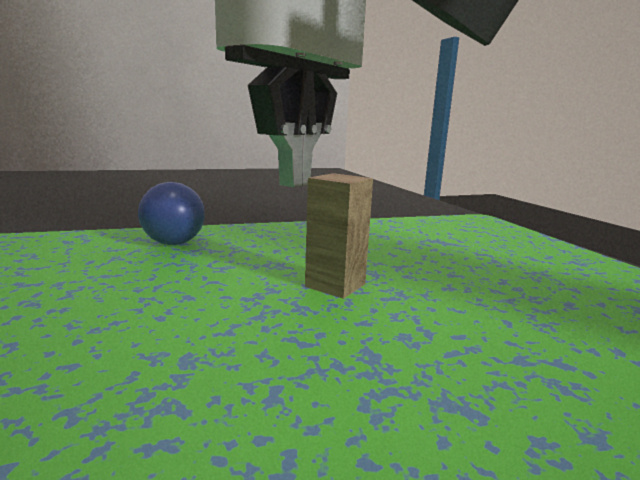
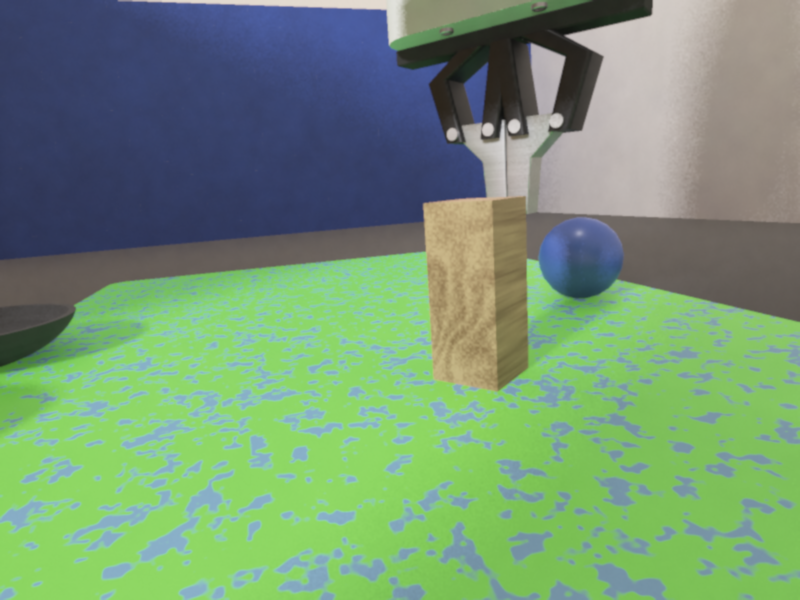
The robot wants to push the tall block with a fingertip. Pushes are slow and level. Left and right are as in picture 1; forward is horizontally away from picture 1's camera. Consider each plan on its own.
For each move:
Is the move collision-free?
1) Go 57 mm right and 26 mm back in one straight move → No
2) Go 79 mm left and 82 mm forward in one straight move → Yes
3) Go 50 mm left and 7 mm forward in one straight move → Yes
